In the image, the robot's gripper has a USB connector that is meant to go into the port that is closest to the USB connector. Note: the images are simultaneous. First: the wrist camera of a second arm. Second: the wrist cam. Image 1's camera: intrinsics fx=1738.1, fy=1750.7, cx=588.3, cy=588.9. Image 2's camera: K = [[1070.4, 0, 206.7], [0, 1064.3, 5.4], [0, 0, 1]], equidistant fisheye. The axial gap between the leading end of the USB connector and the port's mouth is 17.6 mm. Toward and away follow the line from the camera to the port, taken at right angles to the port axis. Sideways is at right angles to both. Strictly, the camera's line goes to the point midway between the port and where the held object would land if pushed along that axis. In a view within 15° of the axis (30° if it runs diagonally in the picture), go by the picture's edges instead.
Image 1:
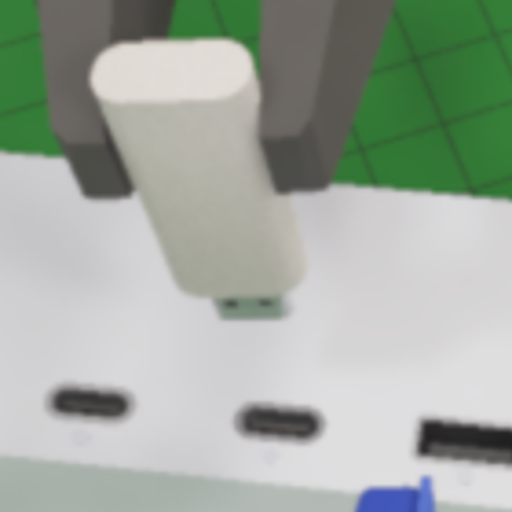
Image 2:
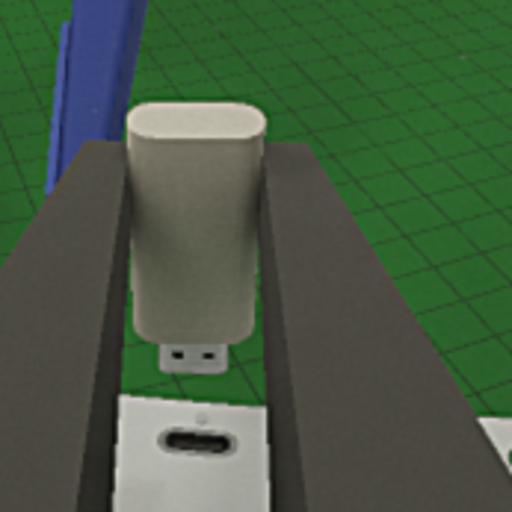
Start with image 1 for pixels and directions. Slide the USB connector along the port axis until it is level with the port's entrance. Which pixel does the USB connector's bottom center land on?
(283, 395)
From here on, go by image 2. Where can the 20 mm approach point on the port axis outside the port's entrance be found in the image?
(195, 333)
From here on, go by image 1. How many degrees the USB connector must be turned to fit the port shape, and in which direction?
8° clockwise
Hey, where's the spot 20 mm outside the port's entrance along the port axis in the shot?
(246, 329)
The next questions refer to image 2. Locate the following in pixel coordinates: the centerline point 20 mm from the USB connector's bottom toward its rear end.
(194, 241)
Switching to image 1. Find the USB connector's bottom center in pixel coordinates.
(255, 312)
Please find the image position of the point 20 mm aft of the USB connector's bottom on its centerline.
(212, 189)
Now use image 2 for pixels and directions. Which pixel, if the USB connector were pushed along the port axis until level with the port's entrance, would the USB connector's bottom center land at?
(195, 461)
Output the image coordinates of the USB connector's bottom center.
(193, 367)
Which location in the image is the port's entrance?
(197, 442)
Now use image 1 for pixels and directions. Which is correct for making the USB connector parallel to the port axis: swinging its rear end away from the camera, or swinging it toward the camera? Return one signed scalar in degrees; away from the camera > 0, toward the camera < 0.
-3
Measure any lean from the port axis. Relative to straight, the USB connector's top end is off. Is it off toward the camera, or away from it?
away
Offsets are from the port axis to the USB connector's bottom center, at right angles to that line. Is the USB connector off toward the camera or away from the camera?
away from the camera
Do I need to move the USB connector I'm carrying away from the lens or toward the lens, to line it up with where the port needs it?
I need to move it toward the lens.
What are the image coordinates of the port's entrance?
(279, 423)
